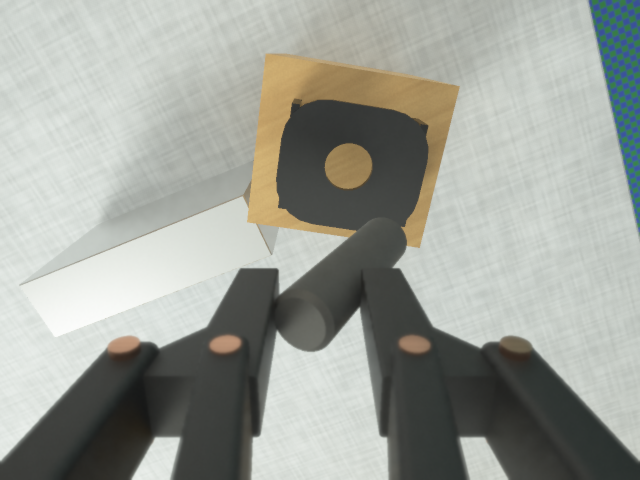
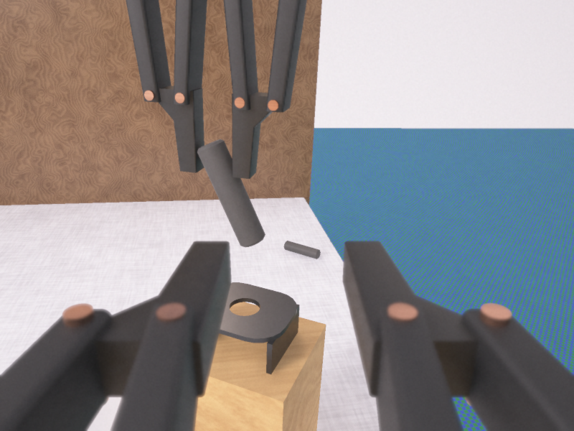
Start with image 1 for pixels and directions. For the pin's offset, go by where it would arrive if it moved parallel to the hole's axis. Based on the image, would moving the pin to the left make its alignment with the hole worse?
No
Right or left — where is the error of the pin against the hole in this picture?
Right
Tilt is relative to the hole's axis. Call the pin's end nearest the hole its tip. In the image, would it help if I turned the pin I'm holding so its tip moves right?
No
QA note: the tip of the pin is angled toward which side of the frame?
Right
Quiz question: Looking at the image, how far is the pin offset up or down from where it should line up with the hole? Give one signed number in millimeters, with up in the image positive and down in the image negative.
-10.6 mm
